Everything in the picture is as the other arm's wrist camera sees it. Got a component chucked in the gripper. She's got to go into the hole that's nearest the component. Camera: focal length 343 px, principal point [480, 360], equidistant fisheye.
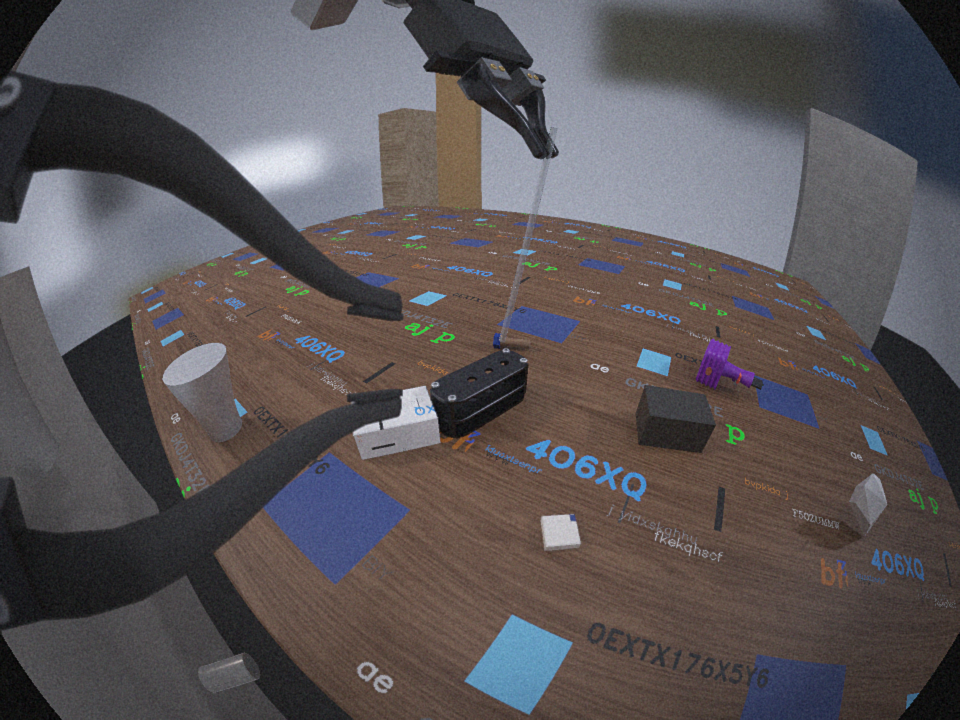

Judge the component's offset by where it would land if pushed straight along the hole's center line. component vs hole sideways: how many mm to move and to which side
3 mm, right

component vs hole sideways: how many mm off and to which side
3 mm, left

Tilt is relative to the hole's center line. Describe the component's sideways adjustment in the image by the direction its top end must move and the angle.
Left, 11°

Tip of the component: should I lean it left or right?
Right.

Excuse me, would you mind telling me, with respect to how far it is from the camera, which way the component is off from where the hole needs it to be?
Too far from the camera

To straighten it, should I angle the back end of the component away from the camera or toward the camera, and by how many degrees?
Toward the camera, 5 degrees

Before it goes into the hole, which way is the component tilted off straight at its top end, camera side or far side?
Far side
